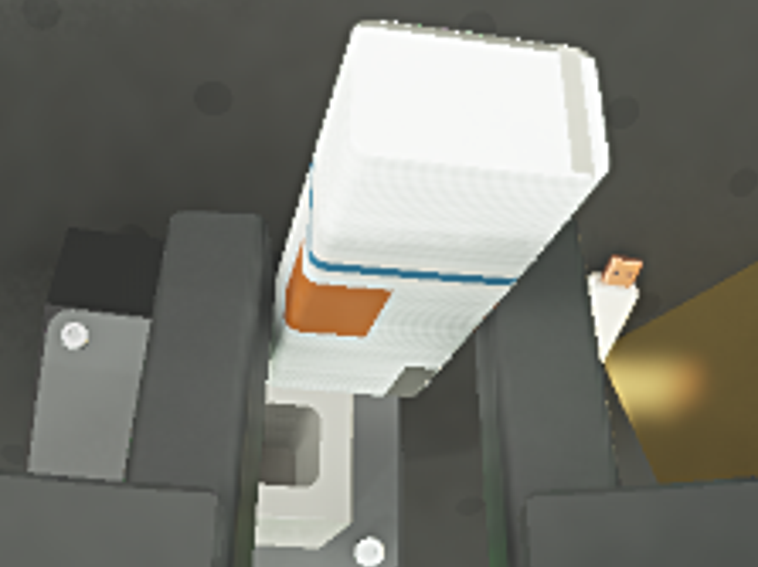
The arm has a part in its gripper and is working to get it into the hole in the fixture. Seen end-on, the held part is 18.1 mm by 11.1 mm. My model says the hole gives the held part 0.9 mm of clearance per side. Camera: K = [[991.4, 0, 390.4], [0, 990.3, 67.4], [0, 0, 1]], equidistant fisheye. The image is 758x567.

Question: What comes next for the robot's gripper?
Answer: Move the part 6.5 mm to the left and 2.6 mm toward the bottom of the picture. Then guide it straight in.
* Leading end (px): (343, 347)
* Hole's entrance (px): (254, 442)
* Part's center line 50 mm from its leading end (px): (467, 123)
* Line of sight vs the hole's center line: 14°
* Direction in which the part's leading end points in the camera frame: [-0.22, 0.56, 0.80]
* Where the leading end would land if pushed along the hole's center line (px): (297, 428)
